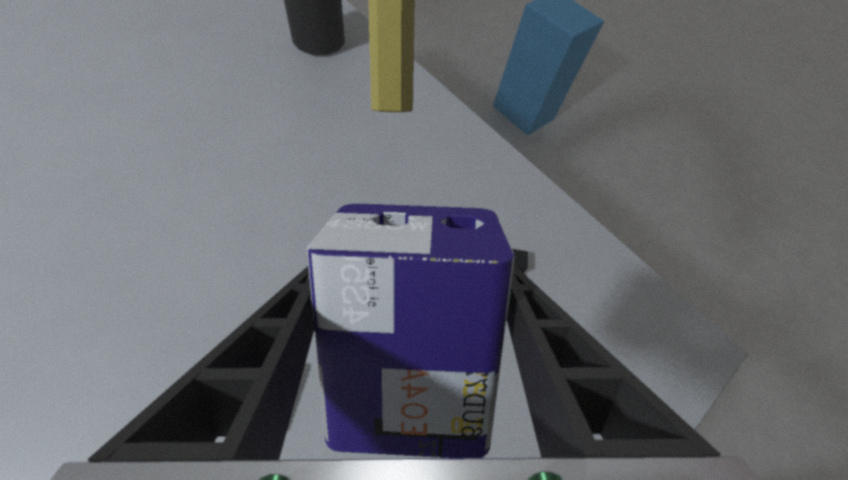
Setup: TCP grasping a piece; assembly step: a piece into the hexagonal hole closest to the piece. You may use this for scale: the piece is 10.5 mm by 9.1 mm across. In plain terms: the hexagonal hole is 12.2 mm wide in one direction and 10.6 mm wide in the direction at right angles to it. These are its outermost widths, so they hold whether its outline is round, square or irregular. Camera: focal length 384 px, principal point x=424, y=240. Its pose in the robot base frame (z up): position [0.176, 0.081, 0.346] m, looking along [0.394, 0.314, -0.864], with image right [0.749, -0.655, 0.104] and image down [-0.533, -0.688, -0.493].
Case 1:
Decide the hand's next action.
It's lined up and straight, so guide it straight in.
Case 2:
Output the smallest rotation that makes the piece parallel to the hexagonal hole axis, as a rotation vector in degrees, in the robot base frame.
[0, 0, 0]
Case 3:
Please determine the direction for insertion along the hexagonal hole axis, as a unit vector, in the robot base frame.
[-0.37, -0.50, -0.78]
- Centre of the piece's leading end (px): x=392, y=111
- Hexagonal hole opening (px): x=392, y=218
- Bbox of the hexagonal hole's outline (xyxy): [371, 212, 413, 225]
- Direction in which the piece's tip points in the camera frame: [-0.03, 0.93, 0.37]
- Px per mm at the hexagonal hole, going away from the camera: 1.2
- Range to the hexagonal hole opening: 10.6 cm
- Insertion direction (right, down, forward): [-0.03, 0.93, 0.37]
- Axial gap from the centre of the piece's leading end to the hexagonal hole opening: 28.2 mm
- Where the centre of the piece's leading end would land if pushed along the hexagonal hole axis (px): x=392, y=218
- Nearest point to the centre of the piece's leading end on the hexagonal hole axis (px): x=392, y=111
